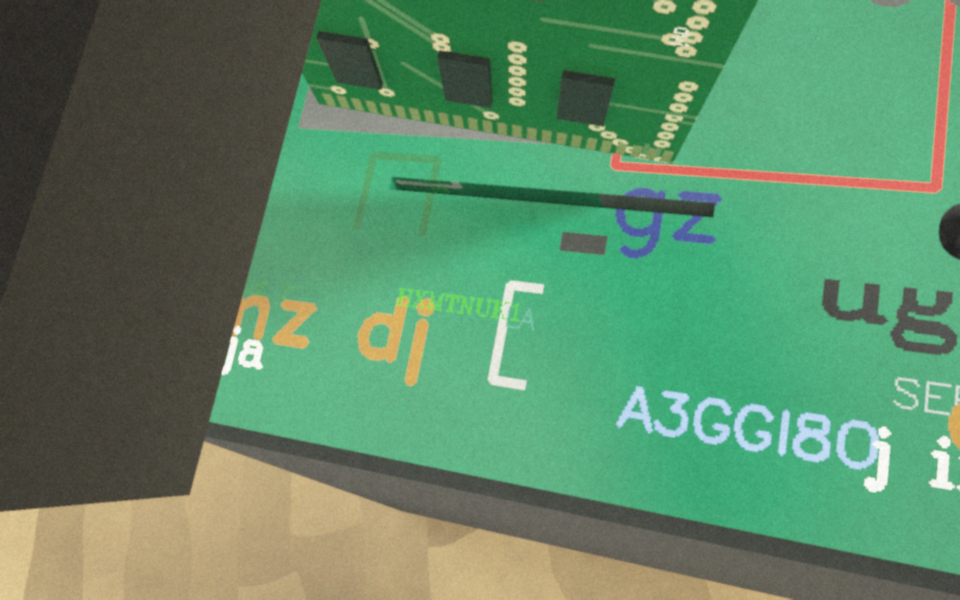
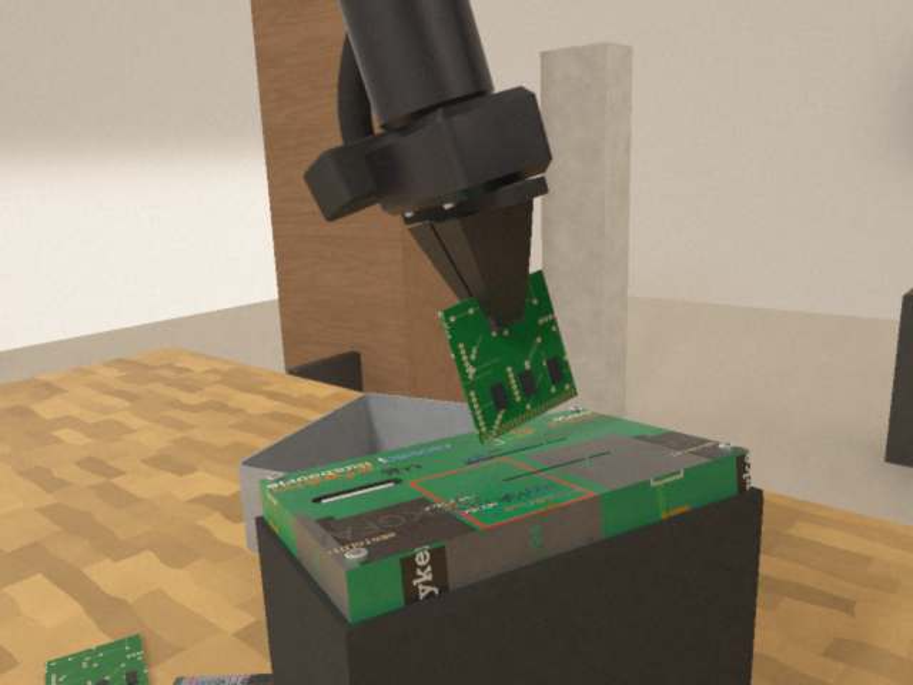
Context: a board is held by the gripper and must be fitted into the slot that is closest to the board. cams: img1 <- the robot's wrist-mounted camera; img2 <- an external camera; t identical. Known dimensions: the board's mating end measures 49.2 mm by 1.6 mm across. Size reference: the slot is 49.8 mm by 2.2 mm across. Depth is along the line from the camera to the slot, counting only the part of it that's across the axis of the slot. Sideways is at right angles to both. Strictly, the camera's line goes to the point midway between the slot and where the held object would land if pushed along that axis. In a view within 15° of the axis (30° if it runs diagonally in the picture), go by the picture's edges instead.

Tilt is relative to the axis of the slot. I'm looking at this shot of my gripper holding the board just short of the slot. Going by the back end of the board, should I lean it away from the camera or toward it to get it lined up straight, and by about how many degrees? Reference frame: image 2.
Away from the camera, 7°
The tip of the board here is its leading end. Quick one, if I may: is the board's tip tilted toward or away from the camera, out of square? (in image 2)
Away
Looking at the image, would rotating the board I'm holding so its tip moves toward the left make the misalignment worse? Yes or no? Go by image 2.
No
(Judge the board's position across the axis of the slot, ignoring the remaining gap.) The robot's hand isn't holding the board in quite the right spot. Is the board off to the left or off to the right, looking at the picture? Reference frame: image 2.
It's off to the right.
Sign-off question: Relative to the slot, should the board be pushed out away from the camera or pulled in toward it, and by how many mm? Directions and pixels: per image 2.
Out away from the camera, 1 mm
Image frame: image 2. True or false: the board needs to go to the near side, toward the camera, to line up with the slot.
False
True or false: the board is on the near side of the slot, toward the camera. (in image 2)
True
